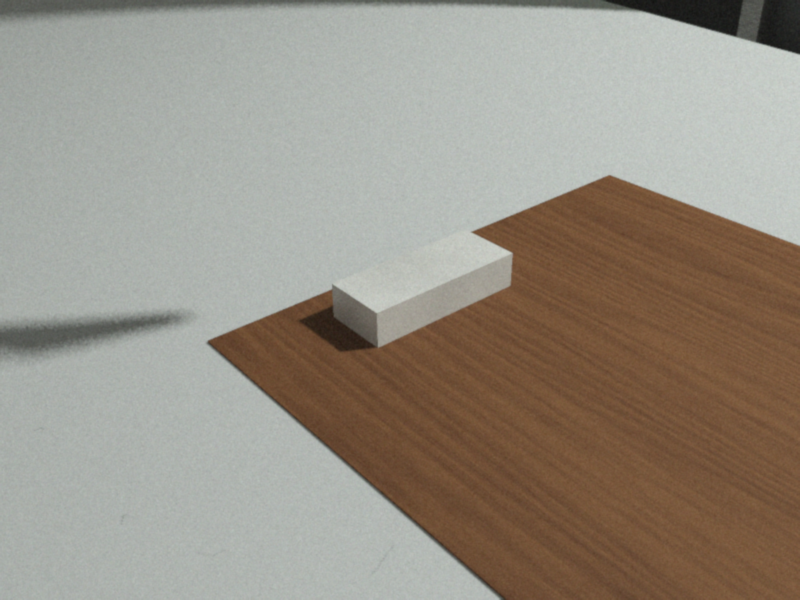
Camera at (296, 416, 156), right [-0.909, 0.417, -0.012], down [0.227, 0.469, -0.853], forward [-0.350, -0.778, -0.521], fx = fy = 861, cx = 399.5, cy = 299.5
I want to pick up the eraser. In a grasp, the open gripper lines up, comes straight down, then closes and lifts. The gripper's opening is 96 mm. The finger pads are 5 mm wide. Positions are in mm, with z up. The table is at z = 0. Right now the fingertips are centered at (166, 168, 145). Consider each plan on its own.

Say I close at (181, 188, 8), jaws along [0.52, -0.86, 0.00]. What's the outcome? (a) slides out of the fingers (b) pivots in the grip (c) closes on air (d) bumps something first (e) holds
e

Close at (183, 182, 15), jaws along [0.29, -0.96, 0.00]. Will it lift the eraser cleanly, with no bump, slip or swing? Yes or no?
No

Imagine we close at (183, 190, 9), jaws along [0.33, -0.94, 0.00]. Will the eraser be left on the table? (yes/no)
no

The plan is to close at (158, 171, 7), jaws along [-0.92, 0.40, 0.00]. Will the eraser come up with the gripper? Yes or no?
No

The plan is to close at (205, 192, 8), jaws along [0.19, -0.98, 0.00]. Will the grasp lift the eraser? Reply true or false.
true

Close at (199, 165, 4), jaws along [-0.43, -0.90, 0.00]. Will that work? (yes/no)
no

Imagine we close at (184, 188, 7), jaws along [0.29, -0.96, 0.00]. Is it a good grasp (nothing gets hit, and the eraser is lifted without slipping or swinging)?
Yes

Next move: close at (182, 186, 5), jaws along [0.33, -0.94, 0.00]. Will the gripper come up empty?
No

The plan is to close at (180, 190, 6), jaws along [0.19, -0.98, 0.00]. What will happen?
It's held firmly, and lifts cleanly.
